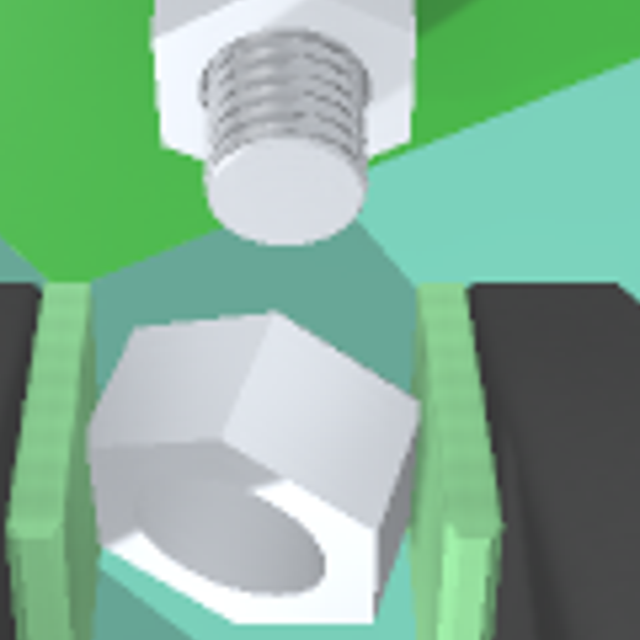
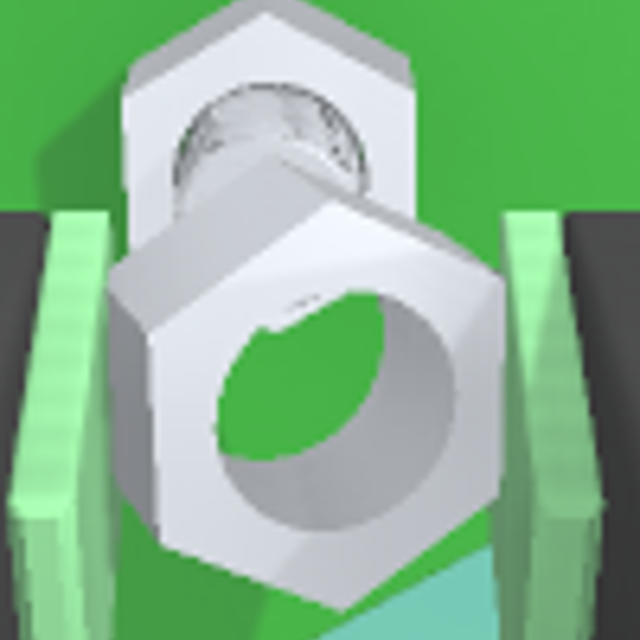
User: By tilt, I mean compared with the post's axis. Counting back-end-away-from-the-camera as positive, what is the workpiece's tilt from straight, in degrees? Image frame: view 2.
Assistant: -2 degrees
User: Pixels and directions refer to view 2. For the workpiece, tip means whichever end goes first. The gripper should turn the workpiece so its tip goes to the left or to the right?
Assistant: So the tip goes to the right.
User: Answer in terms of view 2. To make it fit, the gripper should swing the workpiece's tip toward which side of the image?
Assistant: Right
